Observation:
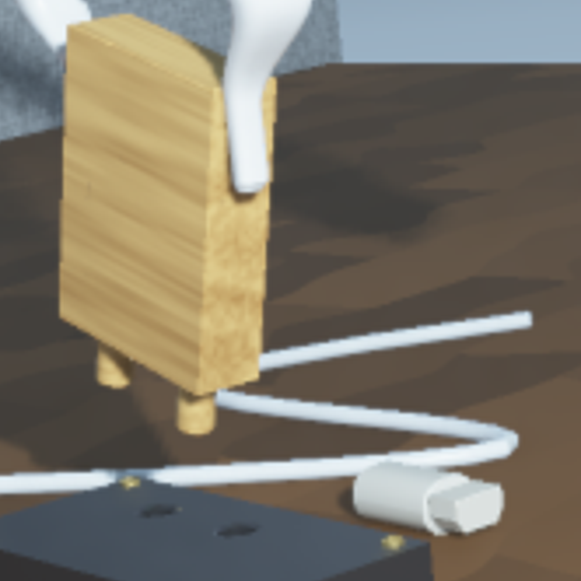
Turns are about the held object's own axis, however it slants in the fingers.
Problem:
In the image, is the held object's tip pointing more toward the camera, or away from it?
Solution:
Away
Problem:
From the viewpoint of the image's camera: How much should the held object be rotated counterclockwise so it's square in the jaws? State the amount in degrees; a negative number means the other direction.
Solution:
-7
